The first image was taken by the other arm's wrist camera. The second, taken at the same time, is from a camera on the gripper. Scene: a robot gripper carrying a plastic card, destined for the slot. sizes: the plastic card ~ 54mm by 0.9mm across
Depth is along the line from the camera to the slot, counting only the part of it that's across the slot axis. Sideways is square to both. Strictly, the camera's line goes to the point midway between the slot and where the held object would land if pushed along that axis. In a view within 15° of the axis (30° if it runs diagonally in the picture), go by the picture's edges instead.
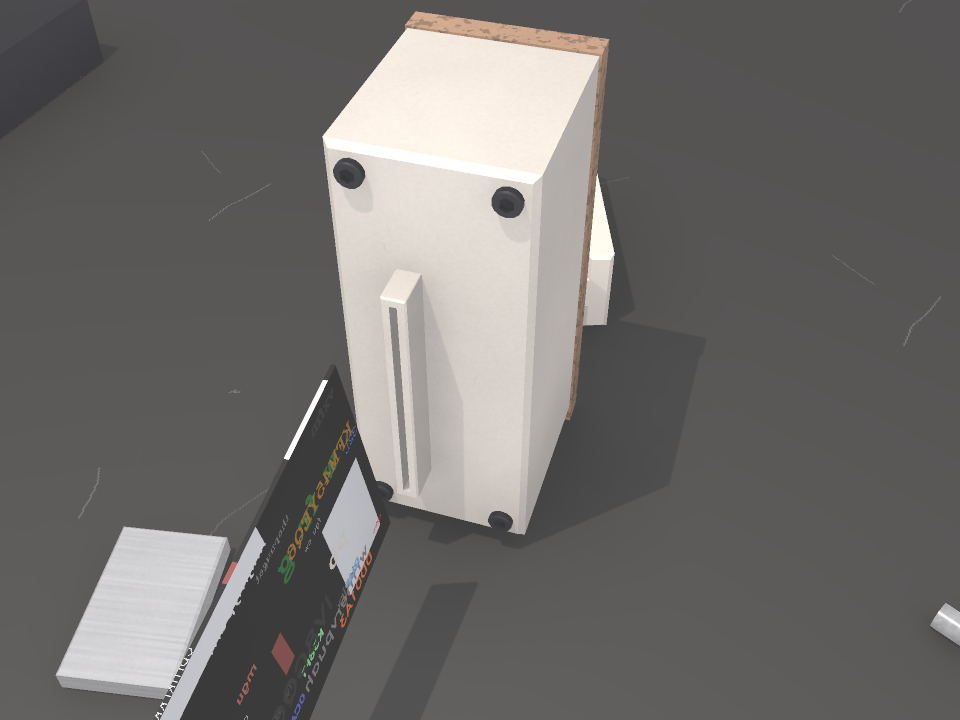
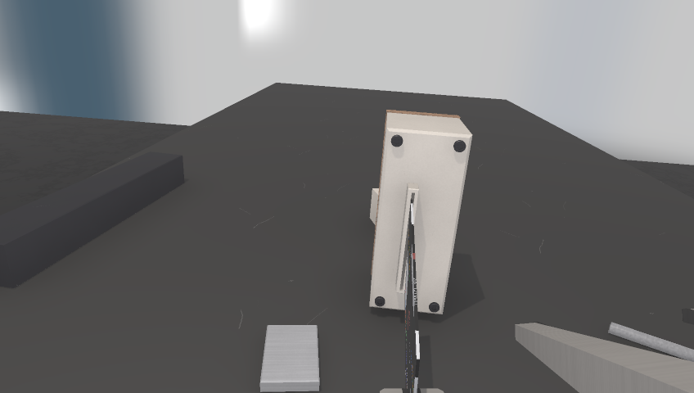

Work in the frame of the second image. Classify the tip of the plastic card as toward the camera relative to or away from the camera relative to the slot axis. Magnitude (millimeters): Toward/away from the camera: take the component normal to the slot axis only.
5.3 mm toward
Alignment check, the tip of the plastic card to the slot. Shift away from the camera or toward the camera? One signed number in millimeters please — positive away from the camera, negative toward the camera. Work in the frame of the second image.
5.3
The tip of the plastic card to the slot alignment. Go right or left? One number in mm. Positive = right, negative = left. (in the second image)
-0.4
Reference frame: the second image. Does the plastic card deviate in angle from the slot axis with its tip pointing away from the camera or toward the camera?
Toward
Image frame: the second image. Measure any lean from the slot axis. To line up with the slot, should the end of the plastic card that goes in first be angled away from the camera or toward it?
away
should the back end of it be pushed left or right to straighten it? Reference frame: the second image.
right
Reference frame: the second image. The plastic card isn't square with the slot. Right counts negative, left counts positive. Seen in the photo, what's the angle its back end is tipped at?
2°
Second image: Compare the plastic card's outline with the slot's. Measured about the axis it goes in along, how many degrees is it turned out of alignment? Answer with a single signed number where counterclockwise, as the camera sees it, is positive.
+4 degrees
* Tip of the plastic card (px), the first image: (364, 450)
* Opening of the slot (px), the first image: (400, 407)
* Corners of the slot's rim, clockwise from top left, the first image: (388, 309), (396, 311), (409, 490), (403, 488)
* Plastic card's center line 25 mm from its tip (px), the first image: (312, 565)
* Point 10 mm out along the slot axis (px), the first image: (382, 442)
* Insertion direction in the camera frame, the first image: [0.30, -0.66, 0.69]
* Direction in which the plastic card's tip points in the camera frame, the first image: [0.30, -0.76, 0.57]
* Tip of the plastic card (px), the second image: (408, 250)
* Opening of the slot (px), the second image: (406, 243)
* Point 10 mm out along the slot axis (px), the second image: (407, 253)
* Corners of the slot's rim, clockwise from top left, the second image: (411, 194), (414, 194), (402, 289), (399, 289)
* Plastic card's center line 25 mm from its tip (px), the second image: (409, 286)
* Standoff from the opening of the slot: 17.4 mm
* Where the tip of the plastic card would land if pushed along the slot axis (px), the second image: (407, 234)
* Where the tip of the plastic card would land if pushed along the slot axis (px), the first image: (396, 389)
